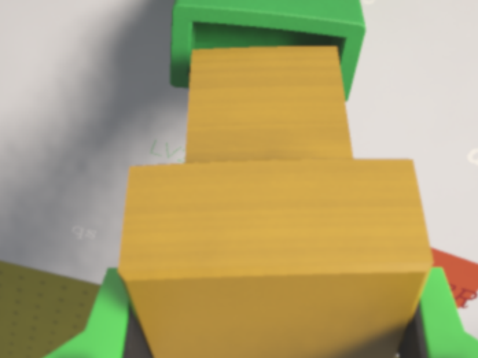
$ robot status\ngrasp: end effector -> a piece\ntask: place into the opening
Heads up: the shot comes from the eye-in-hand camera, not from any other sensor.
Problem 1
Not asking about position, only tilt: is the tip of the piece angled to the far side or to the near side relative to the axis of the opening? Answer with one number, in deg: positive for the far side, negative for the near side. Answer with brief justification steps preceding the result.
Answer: Tip at [264, 66]
50 mm back along its center line: [271, 236]
If it were straight, that would be at [261, 217]
The difference has a component of 20.6 px to the far side
At about 3.56 px/mm, that's 20.6 / 3.56 = 5.8 mm
Its tail end leans asin(5.8 / 50) = 7° that way, so its tip points to the near side
=> -7
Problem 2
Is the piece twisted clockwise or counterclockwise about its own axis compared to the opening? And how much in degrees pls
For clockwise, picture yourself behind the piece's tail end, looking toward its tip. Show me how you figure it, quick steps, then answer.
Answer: Across its tip, its midline runs from [194, 69] to [334, 66]
Matched to the opening, that would run from [194, 62] to [333, 72]
So it's rolled about 7° counterclockwise
=> Counterclockwise, 7 degrees
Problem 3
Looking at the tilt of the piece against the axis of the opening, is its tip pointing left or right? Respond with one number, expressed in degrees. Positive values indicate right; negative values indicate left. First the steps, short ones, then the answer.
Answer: Tip at [264, 66]
50 mm back along its center line: [271, 236]
If it were straight, that would be at [261, 217]
The difference has a component of 11.0 px right
At about 5.3 px/mm, that's 11.0 / 5.3 = 2.1 mm
Its tail end leans asin(2.1 / 50) = 2° that way, so its tip points left
=> -2
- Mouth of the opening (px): [264, 55]
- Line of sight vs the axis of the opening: 33 degrees
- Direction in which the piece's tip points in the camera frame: [-0.04, -0.89, 0.45]
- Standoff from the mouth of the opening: 5.1 mm
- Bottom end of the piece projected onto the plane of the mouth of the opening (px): [265, 55]
